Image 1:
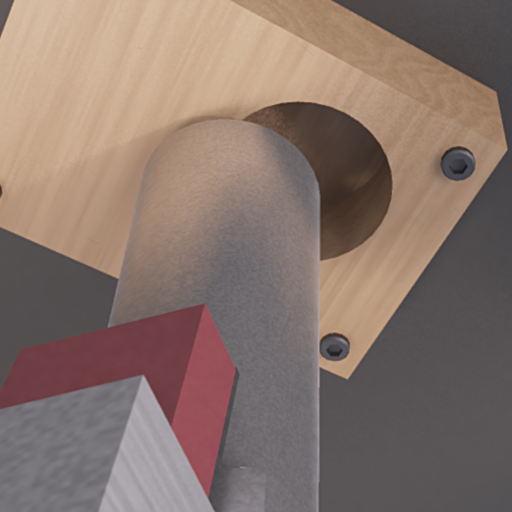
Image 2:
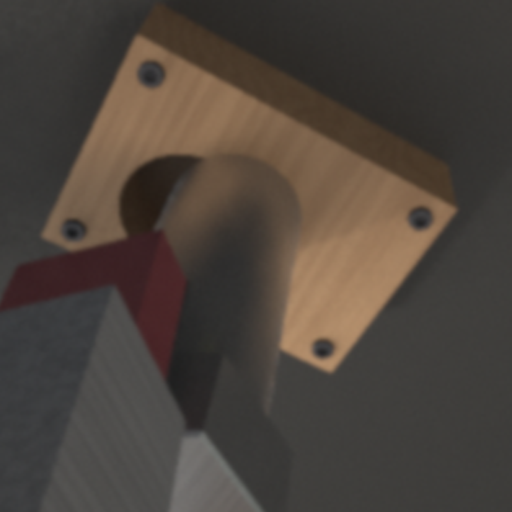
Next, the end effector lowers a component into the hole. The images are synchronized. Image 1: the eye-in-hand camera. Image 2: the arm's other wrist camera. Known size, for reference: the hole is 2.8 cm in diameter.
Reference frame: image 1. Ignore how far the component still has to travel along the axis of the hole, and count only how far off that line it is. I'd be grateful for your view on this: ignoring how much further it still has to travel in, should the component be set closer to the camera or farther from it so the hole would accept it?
closer
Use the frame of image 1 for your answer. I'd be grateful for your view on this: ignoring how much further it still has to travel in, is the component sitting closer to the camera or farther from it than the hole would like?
farther
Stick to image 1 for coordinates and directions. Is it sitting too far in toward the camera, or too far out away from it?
Too far out away from it
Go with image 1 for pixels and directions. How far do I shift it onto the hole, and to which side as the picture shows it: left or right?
10.6 mm to the right
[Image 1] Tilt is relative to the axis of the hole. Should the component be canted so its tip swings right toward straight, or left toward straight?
Right
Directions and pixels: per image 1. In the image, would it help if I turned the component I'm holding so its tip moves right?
Yes
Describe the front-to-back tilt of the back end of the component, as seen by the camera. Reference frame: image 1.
Leaning away from the camera
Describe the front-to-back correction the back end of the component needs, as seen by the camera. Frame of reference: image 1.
Leaning toward the camera
